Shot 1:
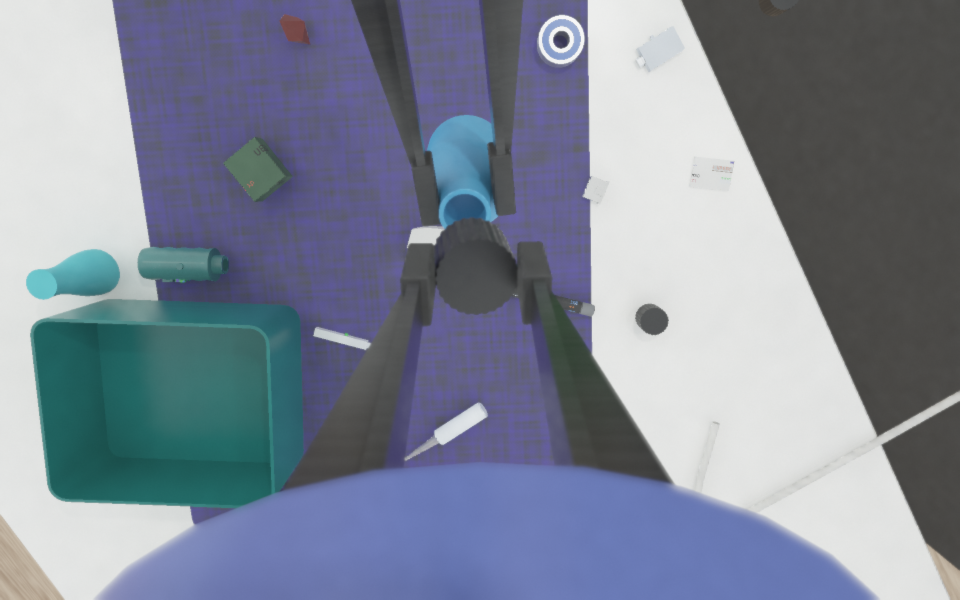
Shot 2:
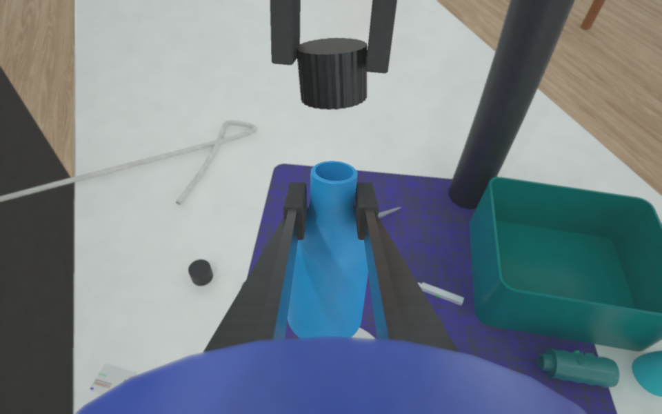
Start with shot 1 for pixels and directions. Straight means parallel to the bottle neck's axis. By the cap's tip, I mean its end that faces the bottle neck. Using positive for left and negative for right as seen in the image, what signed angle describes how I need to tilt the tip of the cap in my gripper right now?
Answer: -6°
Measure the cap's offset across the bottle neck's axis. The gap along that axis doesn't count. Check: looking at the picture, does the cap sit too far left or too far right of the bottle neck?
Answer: Too far right
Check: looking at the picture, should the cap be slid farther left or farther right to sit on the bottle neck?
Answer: Farther left
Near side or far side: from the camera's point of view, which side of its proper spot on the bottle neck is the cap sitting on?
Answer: Far side
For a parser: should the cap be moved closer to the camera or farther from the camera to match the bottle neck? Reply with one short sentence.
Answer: It should be moved closer to the camera.
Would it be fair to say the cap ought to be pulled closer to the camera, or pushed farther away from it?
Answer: pulled
